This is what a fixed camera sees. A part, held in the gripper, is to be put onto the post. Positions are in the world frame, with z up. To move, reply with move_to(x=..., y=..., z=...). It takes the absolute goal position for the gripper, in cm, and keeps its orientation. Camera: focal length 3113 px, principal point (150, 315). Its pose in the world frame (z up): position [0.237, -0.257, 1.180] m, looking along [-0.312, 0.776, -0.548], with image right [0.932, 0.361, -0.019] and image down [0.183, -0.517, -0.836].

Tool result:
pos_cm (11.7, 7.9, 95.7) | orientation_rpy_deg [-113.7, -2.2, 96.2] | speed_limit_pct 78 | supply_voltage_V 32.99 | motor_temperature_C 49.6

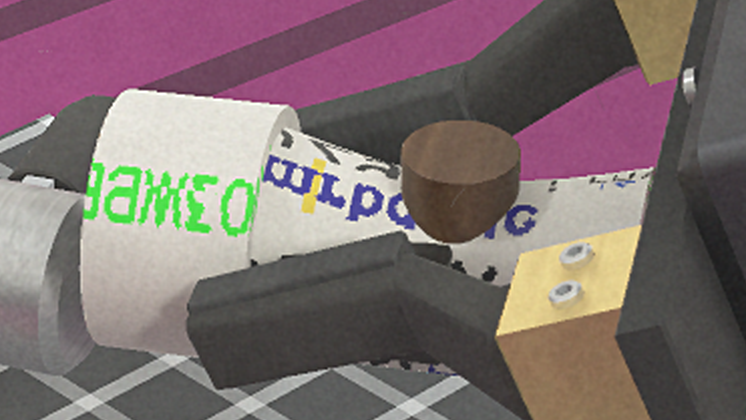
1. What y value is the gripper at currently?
7.9
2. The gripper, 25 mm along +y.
move_to(x=11.7, y=10.4, z=95.7)
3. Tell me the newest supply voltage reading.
32.99 V
